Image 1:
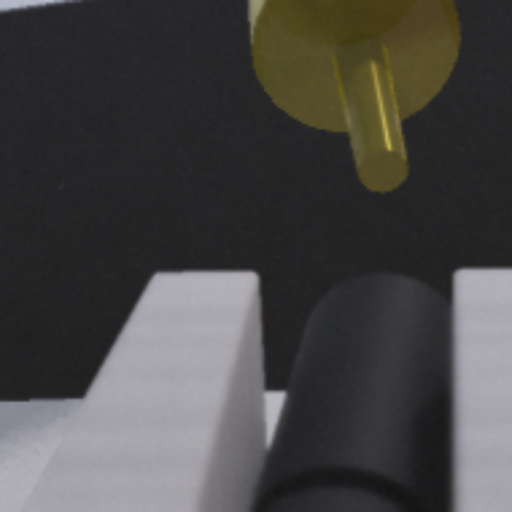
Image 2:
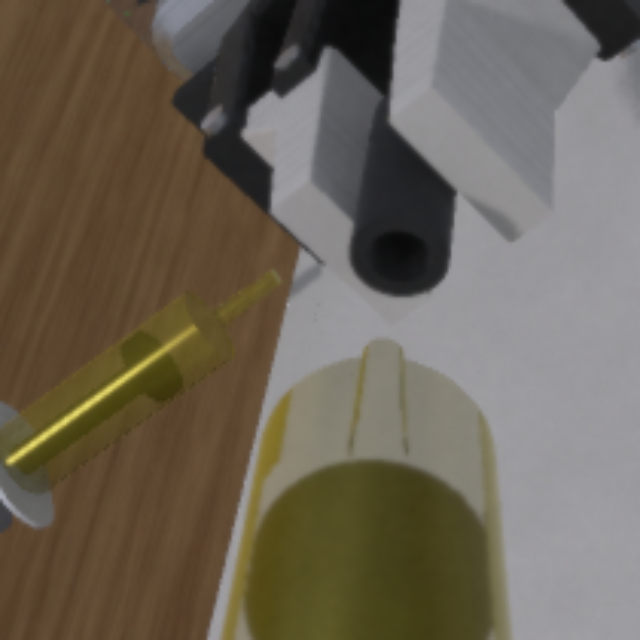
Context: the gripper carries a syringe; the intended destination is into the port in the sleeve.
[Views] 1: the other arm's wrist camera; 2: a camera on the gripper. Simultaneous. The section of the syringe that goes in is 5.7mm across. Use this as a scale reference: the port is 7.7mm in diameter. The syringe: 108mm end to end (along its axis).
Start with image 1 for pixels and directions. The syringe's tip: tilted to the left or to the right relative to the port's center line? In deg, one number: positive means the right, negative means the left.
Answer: 15
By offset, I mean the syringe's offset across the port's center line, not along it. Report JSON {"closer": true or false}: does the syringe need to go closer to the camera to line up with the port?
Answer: {"closer": false}
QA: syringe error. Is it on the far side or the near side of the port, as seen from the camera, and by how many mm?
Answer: Near side, 2 mm
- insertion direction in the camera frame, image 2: [0.09, -0.61, 0.79]
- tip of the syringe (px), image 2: (383, 357)
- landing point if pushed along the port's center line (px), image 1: (346, 312)
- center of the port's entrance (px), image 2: (399, 256)
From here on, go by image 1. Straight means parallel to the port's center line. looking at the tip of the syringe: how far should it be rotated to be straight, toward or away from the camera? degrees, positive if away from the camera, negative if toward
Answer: -6°
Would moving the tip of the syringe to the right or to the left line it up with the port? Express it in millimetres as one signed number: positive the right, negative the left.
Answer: 3
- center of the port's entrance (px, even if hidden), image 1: (386, 348)
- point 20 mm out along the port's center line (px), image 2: (384, 366)
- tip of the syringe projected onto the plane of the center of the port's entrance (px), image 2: (401, 229)
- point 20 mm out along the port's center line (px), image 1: (412, 218)
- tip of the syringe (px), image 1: (383, 170)
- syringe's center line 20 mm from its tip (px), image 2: (378, 446)
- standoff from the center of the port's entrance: 23 mm
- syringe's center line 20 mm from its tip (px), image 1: (360, 59)
